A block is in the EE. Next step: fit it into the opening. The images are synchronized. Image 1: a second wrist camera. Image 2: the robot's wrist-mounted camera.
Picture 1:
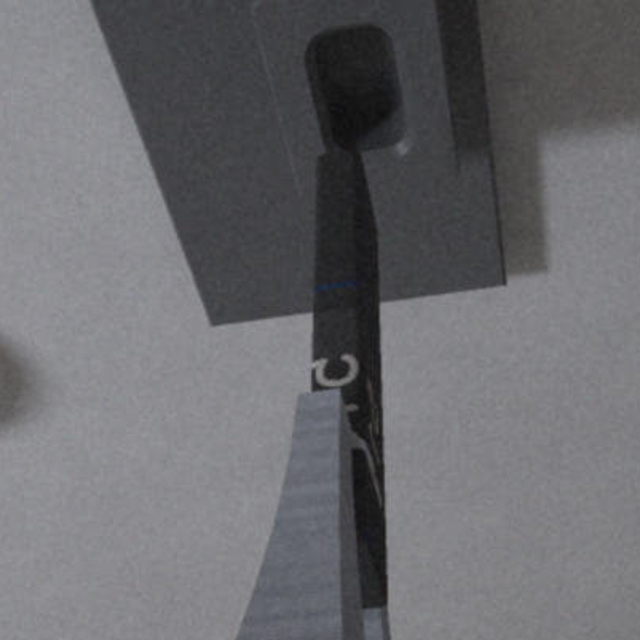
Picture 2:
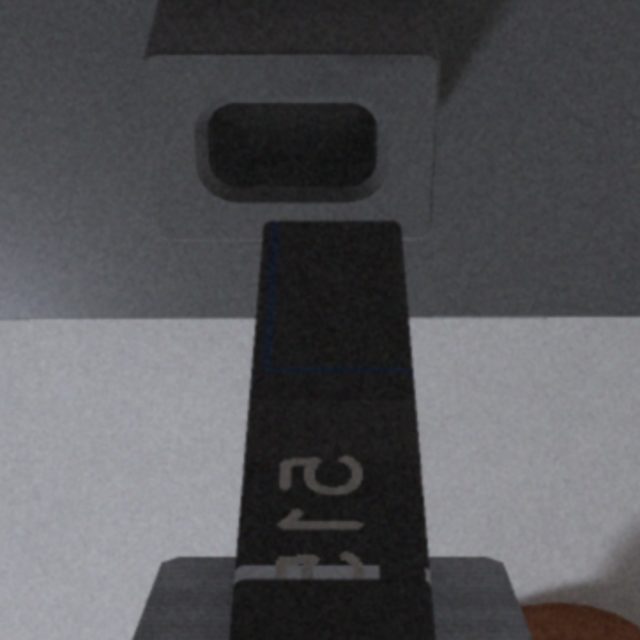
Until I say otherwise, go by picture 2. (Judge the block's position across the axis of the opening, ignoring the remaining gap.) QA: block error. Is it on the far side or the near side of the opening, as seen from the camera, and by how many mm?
Far side, 3 mm
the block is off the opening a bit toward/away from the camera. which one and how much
away, 3 mm
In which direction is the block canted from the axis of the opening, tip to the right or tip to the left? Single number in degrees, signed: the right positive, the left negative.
+1
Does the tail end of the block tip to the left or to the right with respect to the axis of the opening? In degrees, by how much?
Left, 1°
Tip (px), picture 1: (347, 195)
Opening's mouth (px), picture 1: (361, 97)
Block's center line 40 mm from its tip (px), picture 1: (348, 404)
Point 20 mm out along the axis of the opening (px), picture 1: (363, 183)
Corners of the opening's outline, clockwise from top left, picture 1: (309, 41), (389, 27), (410, 149), (336, 161)
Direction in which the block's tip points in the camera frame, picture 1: [0.00, -0.77, 0.64]
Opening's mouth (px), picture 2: (292, 151)
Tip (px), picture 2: (332, 243)
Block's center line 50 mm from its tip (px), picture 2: (332, 572)
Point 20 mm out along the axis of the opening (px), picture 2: (290, 238)
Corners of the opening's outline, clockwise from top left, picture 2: (204, 107), (379, 107), (376, 192), (209, 192)
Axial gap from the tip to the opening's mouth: 16 mm
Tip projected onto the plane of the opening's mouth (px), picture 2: (330, 173)
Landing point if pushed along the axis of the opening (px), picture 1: (347, 127)
